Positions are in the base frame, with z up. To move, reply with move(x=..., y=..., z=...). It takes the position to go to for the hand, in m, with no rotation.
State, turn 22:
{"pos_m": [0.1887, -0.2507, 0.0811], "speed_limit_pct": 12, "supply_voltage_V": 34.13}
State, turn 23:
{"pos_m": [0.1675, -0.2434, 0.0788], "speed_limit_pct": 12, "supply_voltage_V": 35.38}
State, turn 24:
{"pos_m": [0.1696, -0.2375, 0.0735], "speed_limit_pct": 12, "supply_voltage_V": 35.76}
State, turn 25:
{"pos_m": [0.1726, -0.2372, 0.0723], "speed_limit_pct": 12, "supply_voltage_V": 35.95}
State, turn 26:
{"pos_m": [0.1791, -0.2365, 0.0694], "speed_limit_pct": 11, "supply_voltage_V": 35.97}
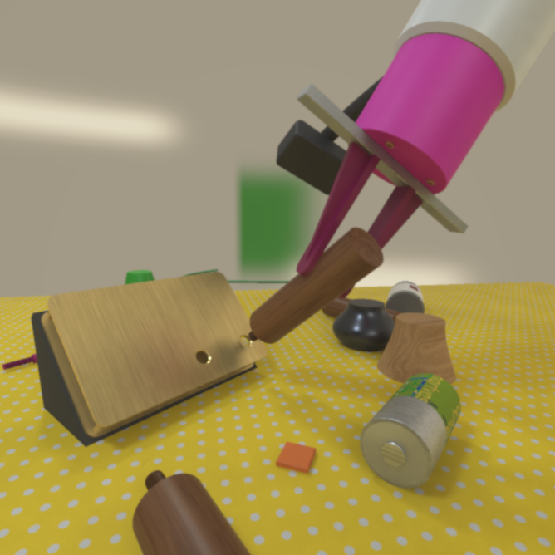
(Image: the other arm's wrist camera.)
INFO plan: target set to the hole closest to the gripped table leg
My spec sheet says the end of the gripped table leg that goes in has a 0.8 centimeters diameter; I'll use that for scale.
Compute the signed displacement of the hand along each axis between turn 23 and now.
[0.0116, 0.0069, -0.0094]
